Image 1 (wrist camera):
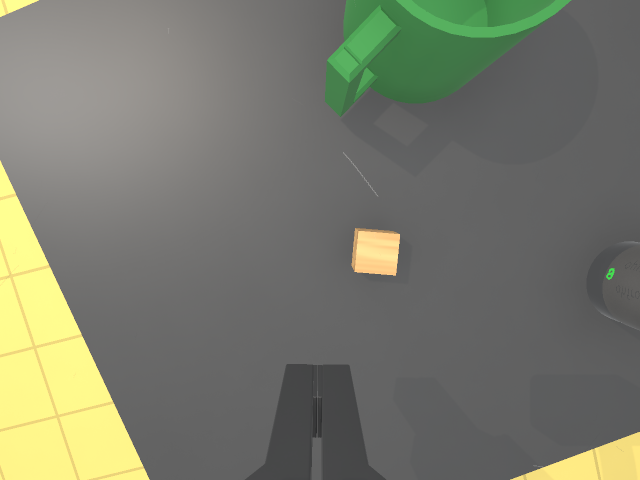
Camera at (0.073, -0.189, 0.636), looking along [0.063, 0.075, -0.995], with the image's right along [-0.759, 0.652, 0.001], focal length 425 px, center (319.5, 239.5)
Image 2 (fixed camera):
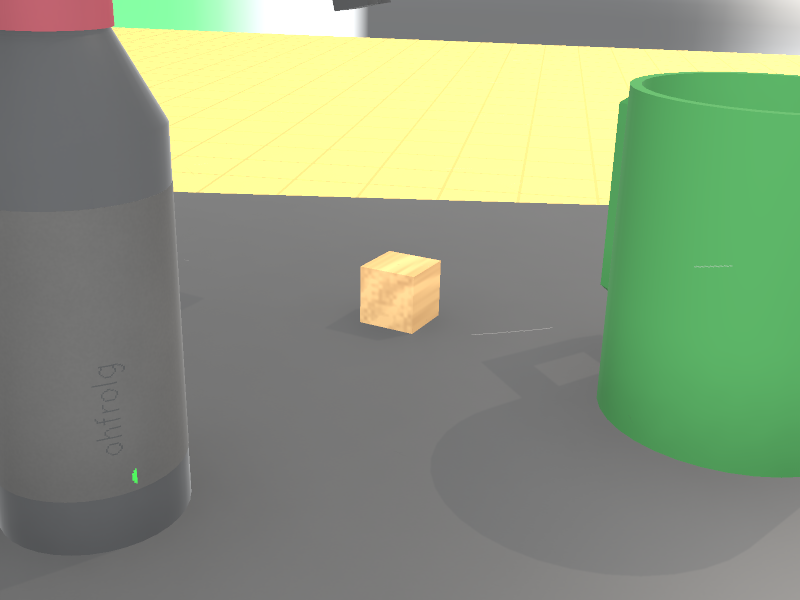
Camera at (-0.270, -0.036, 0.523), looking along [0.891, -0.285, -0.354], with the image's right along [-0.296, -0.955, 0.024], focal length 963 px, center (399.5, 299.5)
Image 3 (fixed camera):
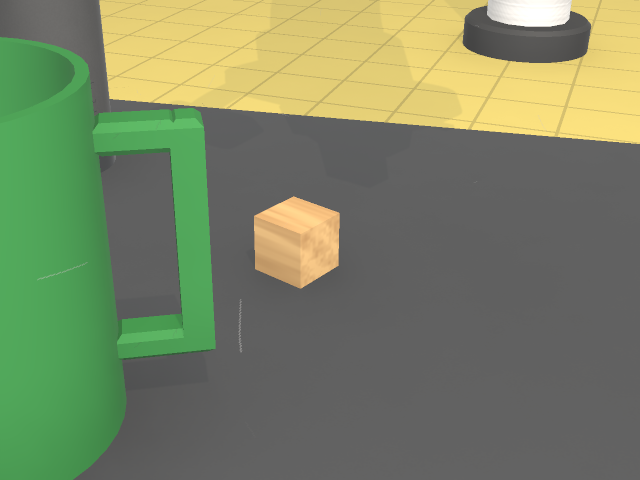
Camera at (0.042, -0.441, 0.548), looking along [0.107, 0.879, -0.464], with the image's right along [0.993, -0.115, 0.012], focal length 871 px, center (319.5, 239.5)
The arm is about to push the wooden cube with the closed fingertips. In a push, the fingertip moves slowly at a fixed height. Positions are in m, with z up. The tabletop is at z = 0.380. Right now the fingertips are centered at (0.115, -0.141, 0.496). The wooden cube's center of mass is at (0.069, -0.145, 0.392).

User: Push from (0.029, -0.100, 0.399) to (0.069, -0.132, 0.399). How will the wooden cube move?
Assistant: It slides, and turns clockwise by about 20° (seen from above).
